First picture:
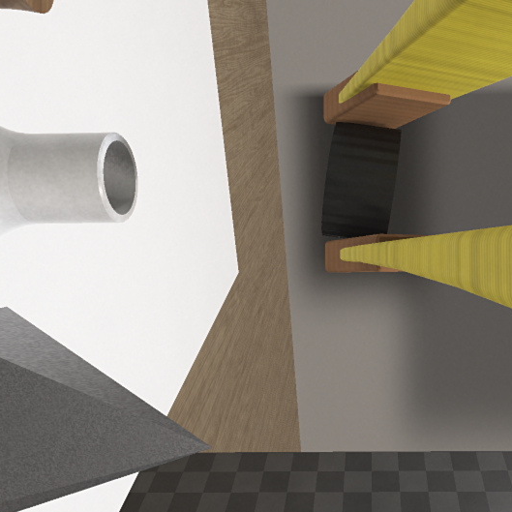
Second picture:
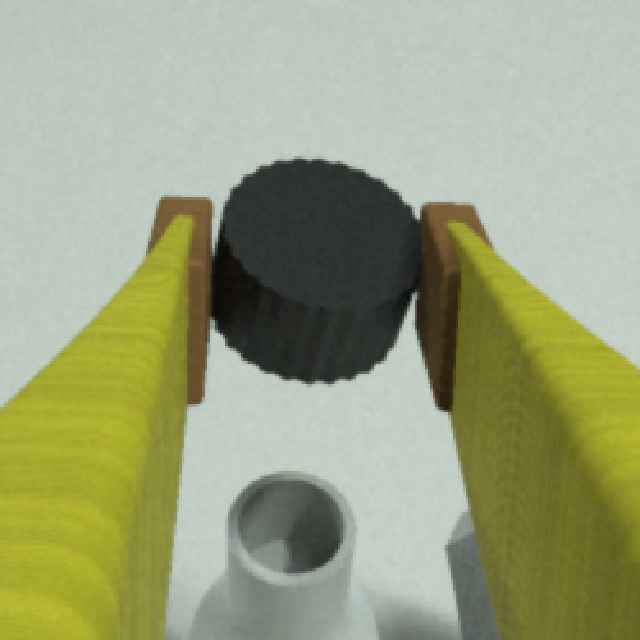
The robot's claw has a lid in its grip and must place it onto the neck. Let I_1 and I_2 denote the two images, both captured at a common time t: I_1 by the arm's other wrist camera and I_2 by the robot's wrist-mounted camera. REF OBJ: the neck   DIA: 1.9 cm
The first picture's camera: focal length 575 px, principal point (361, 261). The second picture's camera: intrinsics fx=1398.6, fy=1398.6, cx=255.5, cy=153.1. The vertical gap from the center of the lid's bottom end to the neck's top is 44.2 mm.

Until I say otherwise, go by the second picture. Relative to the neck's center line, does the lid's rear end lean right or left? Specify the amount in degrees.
8.5° right
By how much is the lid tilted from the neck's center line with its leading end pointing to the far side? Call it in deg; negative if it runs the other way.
-1.9
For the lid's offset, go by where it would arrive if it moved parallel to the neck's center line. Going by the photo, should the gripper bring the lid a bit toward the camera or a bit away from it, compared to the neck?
A bit toward the camera, 4.9 mm.
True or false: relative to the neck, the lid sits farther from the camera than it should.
True
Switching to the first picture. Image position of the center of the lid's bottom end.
(330, 178)
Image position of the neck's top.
(120, 178)
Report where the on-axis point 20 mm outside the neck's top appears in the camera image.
(214, 176)
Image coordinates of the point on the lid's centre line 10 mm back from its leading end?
(375, 185)
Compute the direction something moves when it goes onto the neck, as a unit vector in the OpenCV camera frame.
[-1.00, 0.01, 0.02]
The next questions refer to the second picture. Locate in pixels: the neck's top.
(291, 525)
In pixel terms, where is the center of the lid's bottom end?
(303, 304)
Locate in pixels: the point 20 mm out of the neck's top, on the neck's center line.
(296, 447)
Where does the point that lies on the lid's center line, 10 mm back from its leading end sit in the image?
(319, 251)
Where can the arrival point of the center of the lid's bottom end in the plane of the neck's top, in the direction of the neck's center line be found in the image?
(291, 496)
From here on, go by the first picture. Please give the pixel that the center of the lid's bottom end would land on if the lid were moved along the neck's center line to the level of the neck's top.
(130, 181)
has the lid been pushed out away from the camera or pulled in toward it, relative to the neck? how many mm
pushed out away from the camera, 4.9 mm
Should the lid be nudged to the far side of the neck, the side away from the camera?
No
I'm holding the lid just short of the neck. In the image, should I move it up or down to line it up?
up
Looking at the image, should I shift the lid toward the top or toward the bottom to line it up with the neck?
Shift it toward the top of the image.
